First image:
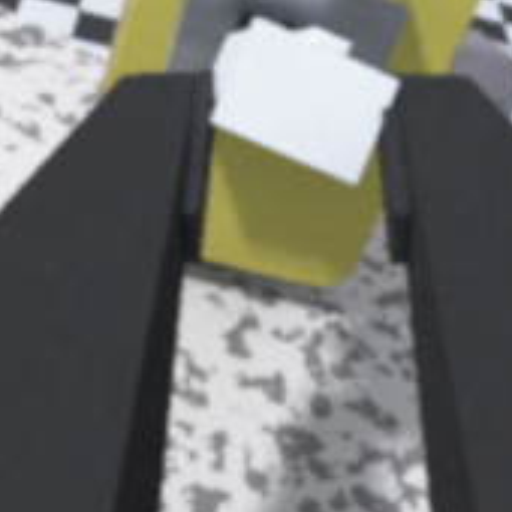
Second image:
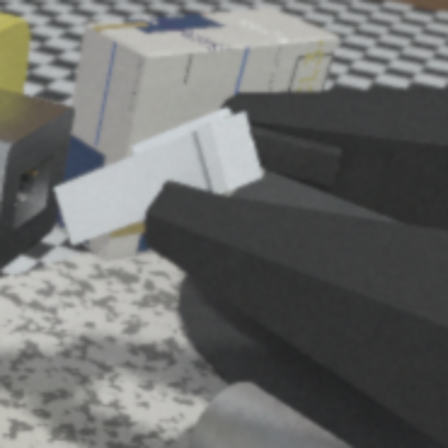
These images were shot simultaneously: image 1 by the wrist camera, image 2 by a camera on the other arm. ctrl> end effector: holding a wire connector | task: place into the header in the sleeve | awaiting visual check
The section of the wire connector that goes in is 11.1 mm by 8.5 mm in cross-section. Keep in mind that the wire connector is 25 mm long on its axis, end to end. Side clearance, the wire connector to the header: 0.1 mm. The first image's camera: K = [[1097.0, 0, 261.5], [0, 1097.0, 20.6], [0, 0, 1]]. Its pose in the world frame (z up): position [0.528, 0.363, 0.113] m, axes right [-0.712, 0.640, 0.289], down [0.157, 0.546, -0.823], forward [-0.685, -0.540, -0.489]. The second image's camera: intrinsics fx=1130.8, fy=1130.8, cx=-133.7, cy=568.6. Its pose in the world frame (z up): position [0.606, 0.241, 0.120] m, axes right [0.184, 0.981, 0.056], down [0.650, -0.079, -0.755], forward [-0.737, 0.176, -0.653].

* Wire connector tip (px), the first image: (260, 95)
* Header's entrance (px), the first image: (280, 56)
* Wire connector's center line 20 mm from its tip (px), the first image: (296, 100)
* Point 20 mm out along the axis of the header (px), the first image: (277, 170)
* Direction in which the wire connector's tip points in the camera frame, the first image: [-0.15, 0.05, 0.99]
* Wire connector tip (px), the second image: (79, 210)
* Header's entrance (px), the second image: (33, 191)
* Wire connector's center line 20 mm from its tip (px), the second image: (203, 163)
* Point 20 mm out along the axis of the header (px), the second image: (155, 227)
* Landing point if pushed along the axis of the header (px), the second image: (27, 195)
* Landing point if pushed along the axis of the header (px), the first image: (262, 50)
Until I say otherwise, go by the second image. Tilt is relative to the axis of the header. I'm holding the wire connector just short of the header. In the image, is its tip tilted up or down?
Down
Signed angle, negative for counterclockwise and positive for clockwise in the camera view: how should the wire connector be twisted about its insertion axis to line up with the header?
-9°
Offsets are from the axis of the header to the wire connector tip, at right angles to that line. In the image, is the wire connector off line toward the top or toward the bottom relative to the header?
Toward the bottom
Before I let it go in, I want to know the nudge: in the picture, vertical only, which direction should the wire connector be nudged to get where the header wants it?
Up
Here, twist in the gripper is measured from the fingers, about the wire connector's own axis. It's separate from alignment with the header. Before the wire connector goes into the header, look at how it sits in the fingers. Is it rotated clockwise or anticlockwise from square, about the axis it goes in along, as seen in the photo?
It's rotated clockwise from square.
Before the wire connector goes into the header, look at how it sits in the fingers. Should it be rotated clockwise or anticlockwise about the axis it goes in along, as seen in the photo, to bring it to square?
It should be rotated anticlockwise.
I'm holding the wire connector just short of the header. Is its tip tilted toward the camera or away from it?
Away from the camera.
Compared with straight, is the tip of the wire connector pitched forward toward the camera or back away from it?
The tip is pitched back away from the camera.
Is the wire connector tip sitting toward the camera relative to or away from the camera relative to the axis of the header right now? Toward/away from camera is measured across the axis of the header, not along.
Toward
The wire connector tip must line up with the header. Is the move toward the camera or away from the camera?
Away
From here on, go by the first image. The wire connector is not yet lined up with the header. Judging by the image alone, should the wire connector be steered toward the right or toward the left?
Toward the right
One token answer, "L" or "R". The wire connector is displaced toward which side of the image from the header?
L
